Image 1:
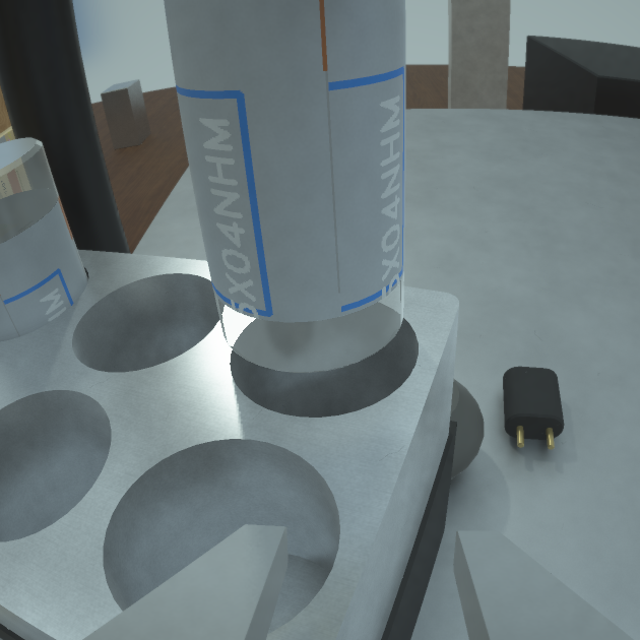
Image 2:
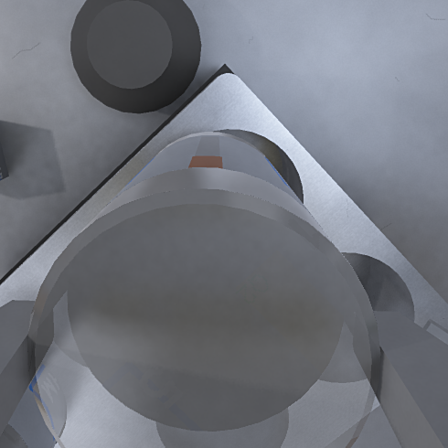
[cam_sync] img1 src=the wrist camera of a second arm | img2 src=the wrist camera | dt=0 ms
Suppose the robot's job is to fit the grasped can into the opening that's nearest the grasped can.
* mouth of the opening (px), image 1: (323, 348)
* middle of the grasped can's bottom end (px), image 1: (312, 317)
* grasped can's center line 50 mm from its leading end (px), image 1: (298, 170)
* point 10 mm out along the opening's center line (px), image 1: (320, 323)
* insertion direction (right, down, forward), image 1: [0.05, 0.72, 0.69]
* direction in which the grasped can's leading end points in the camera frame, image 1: [0.03, 0.74, 0.68]
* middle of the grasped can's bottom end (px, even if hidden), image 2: (210, 203)
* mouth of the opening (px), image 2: (230, 201)
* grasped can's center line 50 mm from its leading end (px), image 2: (208, 236)
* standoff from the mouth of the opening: 6.5 mm
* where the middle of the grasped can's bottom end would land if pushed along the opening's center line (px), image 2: (210, 199)
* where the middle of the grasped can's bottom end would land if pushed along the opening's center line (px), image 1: (314, 333)

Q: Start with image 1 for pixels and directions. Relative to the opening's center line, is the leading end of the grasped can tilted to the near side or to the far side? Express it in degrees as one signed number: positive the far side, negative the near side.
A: -1.1

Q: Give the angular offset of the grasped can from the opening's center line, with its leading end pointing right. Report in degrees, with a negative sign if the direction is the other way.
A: -1.5

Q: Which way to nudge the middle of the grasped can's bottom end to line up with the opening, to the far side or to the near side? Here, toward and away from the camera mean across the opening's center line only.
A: near side

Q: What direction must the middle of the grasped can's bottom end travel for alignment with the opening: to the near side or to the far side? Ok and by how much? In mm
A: near side, 8.1 mm
